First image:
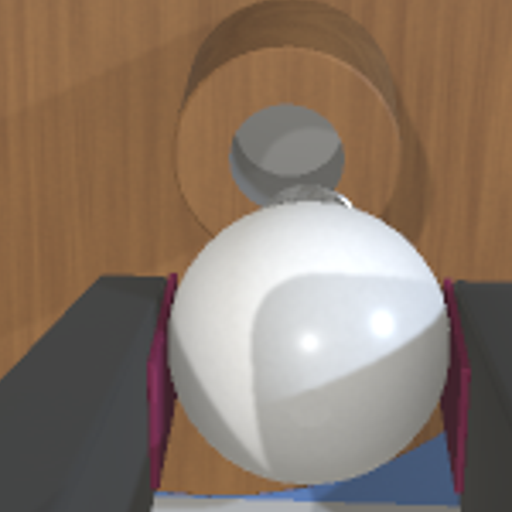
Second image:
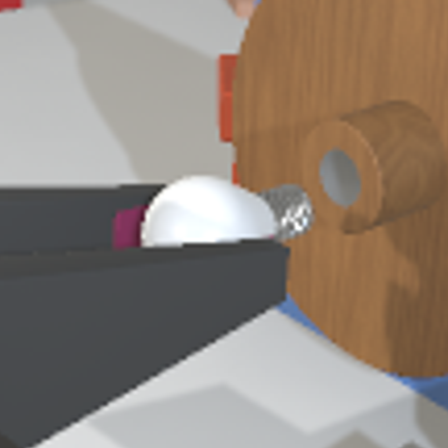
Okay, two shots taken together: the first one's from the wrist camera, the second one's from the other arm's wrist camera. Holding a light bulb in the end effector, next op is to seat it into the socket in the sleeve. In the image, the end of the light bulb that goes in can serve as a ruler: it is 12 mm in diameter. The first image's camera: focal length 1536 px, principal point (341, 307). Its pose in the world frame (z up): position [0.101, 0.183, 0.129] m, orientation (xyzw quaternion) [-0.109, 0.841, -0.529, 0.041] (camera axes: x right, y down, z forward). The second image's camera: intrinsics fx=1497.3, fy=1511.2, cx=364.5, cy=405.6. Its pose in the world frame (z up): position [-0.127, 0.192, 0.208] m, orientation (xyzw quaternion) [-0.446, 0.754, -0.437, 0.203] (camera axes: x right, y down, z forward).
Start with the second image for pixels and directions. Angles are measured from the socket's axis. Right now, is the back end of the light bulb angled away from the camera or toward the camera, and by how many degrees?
Toward the camera, 1.6 degrees
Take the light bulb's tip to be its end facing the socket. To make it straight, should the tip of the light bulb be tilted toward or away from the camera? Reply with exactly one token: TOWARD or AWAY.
TOWARD
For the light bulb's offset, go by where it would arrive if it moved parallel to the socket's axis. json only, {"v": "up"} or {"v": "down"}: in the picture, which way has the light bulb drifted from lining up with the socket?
{"v": "down"}
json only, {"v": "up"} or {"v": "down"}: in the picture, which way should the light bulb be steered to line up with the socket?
{"v": "up"}
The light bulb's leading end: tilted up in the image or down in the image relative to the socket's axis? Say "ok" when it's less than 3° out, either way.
ok
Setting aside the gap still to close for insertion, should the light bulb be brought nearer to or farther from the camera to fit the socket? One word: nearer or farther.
farther
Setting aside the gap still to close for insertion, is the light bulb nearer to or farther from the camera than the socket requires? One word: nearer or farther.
nearer
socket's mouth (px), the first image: (286, 159)
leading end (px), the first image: (308, 233)
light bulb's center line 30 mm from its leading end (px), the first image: (309, 356)
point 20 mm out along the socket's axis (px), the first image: (282, 227)
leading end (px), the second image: (296, 209)
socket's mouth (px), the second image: (340, 177)
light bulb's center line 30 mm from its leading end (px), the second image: (193, 241)
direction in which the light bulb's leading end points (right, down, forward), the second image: [0.69, -0.31, 0.65]
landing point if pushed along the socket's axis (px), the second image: (347, 191)
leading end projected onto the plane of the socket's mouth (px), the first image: (309, 179)
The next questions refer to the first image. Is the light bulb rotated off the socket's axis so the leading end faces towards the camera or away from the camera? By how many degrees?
away, 1.9°
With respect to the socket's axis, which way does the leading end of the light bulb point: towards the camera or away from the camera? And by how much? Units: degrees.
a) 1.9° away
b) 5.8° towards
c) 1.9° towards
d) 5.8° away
a
